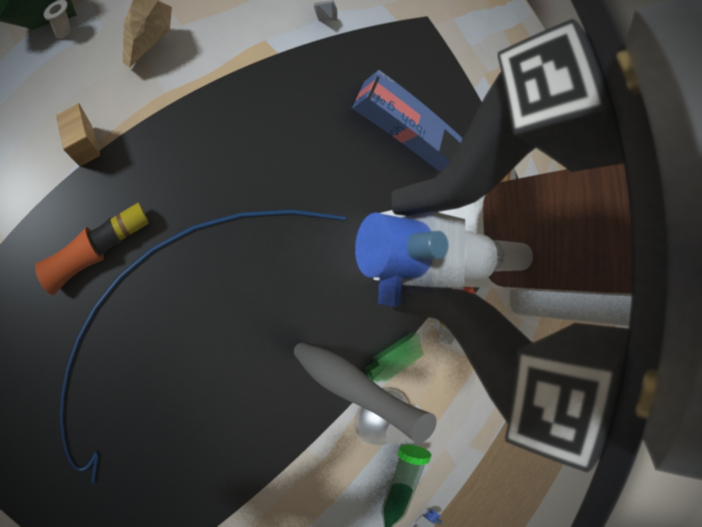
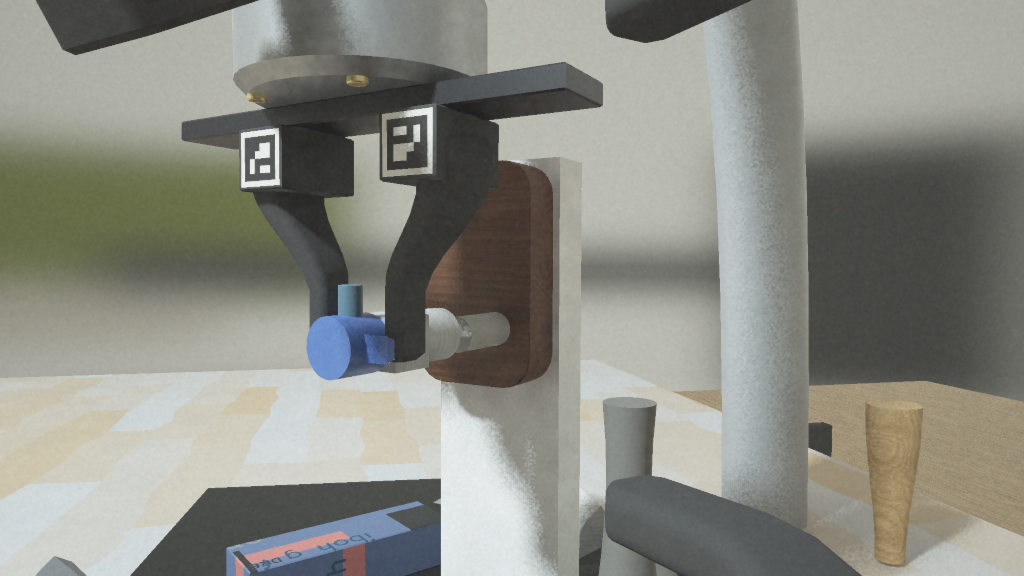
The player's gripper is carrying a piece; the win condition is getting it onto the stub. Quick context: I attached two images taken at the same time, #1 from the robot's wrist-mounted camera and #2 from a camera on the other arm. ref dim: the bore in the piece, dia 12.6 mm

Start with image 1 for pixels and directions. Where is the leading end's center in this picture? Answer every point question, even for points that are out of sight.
[479, 257]
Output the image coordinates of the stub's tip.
[491, 255]
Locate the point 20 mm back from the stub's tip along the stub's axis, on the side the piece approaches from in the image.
[457, 254]
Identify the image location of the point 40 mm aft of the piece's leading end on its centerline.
[388, 246]
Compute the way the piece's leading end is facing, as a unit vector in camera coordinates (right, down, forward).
[0.86, 0.06, 0.50]
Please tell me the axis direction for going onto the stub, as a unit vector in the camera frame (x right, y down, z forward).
[0.87, 0.00, 0.50]
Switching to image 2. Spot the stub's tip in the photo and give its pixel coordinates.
[456, 334]
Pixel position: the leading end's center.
[440, 333]
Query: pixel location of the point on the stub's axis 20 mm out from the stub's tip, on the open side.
[418, 340]
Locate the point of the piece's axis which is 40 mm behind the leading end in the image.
[343, 346]
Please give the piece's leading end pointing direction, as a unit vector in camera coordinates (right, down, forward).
[0.56, -0.03, 0.83]
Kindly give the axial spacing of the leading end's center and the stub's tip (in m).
0.0100 m
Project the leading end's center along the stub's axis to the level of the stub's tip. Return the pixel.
[458, 330]
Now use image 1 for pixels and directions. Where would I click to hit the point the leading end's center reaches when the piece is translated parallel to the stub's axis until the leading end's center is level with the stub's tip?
[494, 257]
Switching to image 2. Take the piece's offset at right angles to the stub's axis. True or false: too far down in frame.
False
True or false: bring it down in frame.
True
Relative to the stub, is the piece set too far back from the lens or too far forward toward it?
Too far forward toward the lens, 1.1 mm.
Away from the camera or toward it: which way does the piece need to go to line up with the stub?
away
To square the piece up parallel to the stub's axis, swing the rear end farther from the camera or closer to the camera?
closer
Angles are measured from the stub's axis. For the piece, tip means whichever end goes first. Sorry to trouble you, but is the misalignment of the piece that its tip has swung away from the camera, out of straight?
No
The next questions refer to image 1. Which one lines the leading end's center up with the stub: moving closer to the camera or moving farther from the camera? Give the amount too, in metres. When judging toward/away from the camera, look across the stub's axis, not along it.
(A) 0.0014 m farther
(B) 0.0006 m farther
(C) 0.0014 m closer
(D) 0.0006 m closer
A
